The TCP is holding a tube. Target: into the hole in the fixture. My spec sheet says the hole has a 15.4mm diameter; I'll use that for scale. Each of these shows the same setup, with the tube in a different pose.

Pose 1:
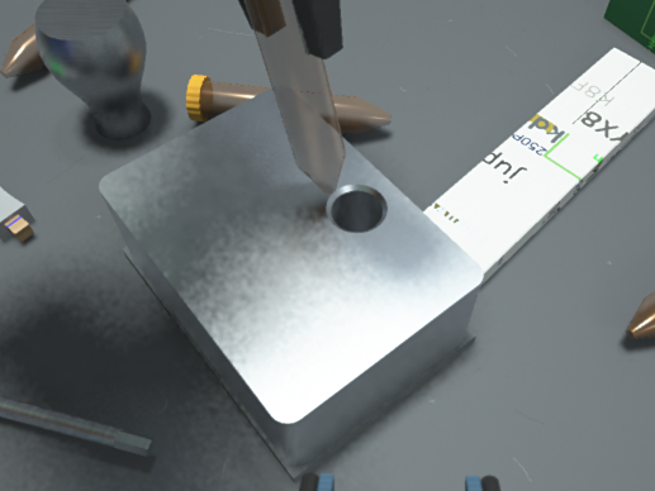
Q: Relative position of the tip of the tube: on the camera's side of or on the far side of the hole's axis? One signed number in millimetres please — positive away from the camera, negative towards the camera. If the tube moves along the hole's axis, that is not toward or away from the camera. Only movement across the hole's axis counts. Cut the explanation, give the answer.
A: 4
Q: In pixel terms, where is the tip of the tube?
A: (329, 189)

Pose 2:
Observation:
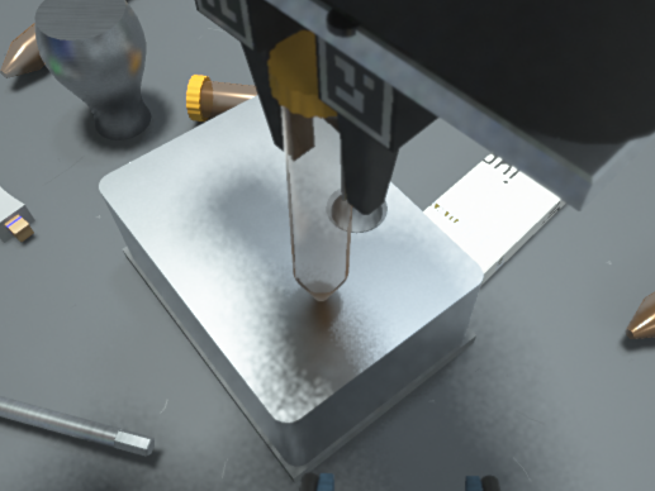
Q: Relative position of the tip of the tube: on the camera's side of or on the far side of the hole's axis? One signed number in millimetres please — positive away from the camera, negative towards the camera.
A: -30
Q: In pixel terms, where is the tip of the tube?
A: (321, 295)

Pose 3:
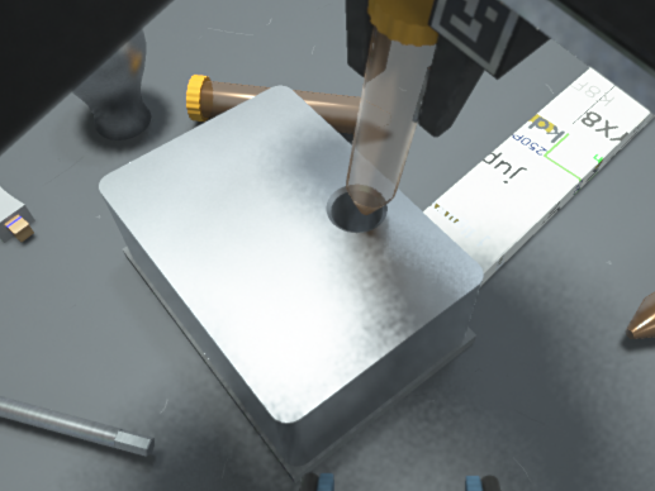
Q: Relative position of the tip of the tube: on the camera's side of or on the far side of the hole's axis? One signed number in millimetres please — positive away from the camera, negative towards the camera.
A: -2
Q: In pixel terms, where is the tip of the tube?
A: (365, 209)

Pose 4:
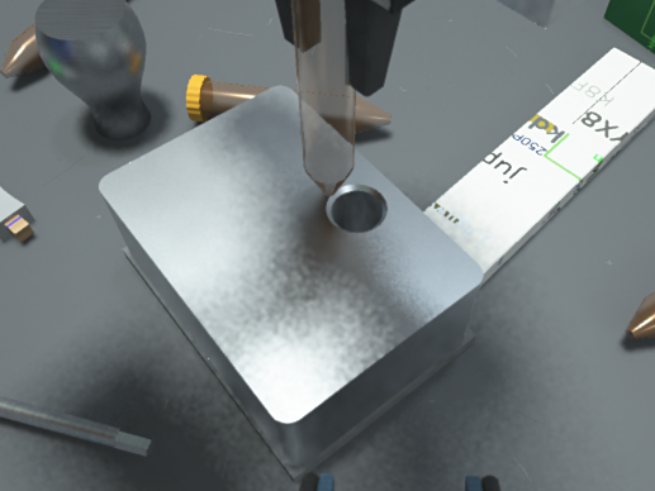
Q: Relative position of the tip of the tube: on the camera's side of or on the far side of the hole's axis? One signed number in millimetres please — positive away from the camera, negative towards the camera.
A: 5
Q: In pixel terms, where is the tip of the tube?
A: (329, 191)

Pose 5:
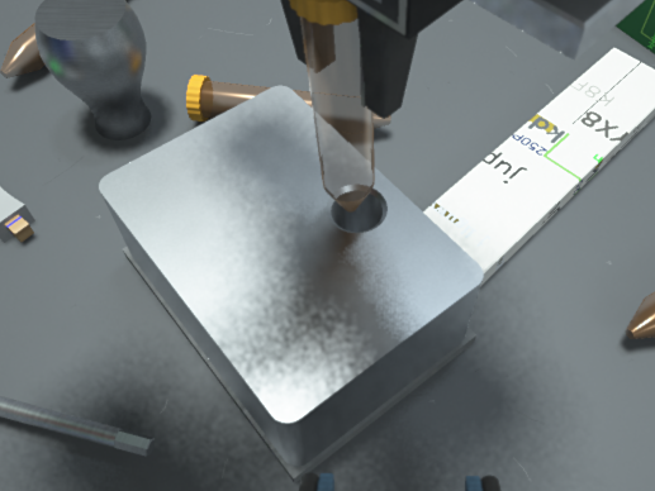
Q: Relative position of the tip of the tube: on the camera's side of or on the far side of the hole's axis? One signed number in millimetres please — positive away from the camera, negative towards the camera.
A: -2
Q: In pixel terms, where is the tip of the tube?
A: (350, 206)

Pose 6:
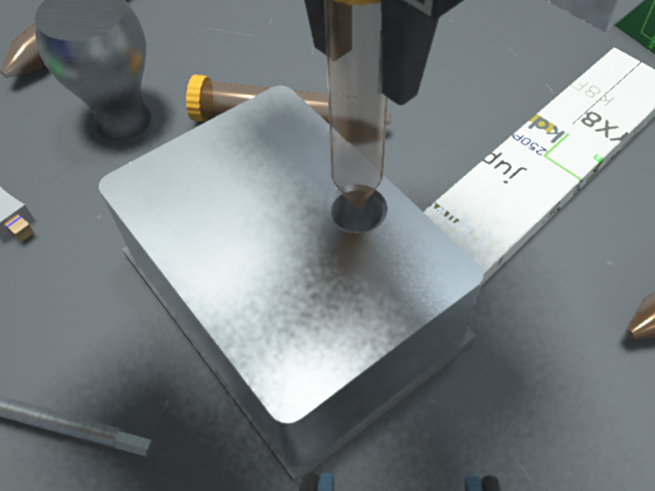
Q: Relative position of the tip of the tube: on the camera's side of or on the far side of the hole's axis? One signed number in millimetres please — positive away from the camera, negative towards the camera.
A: 0
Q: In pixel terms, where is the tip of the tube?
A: (356, 202)

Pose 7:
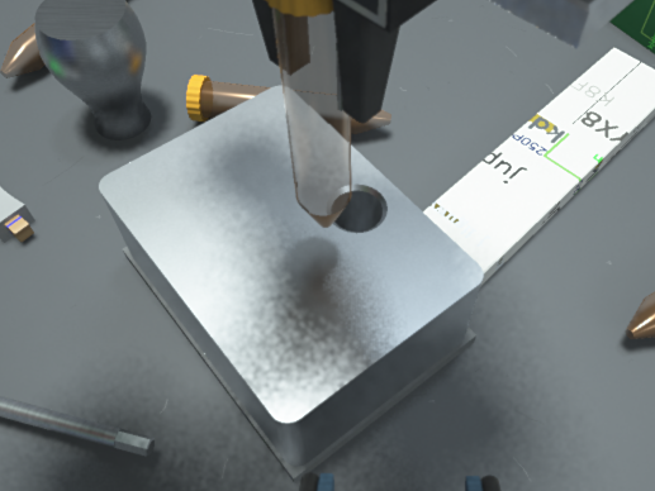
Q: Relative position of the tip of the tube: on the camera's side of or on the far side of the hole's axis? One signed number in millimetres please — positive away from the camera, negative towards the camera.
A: -12
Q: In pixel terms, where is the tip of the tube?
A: (325, 222)
